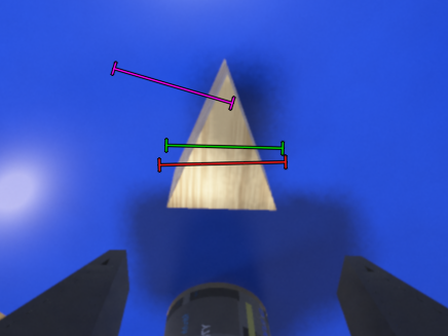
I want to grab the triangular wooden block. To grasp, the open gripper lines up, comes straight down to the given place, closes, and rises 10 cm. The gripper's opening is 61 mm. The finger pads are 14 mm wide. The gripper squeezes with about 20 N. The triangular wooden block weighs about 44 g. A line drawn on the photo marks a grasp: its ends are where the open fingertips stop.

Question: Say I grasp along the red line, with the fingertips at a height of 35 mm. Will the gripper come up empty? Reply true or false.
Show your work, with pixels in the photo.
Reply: Open fingertips: (159, 164) and (285, 162)
Way in: clear.
The fingers overlap it by 6 mm from their tips.
Width at the pads: 41 mm
Once gripped, the pads press on it about 20° from head-on.
Weight: about 44 g
Center of mass: (222, 151), 1 mm horizontally from the middle of where it's gripped
The pads can hold that.
Answer: false
